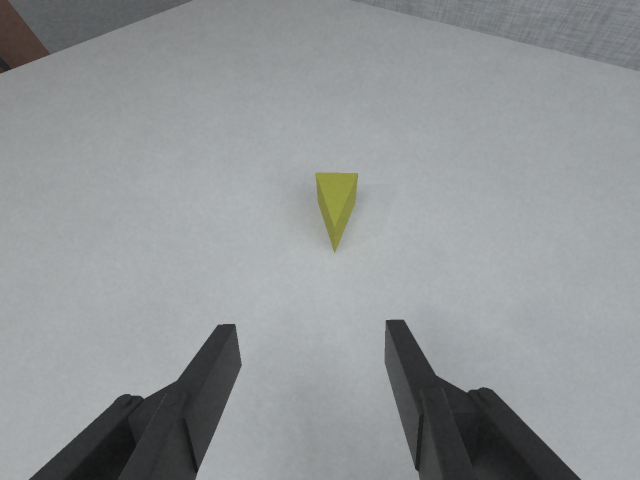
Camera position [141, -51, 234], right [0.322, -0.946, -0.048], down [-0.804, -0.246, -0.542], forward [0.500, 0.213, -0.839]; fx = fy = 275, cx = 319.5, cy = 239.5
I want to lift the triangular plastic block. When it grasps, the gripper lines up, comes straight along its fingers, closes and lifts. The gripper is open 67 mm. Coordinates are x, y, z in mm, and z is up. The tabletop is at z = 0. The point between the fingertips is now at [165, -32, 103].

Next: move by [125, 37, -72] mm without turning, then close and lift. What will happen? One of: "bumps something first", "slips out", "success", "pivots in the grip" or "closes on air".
success

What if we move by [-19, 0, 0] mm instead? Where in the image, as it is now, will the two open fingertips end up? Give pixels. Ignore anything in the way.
[217, 390] and [375, 387]

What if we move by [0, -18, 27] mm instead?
[259, 345] and [445, 340]
